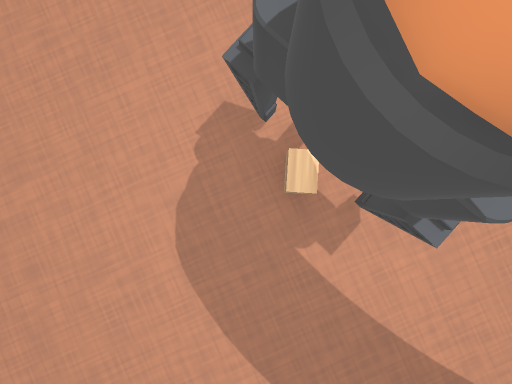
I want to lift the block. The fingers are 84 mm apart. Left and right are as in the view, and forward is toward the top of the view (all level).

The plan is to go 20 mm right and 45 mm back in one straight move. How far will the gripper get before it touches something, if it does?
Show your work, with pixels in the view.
Path of the gripper's tip: (314, 156) to (343, 219)
Height above the table: 14 mm to 14 mm
After 28 mm, a finger hits the block at (289, 148).
Answer: About 28 mm
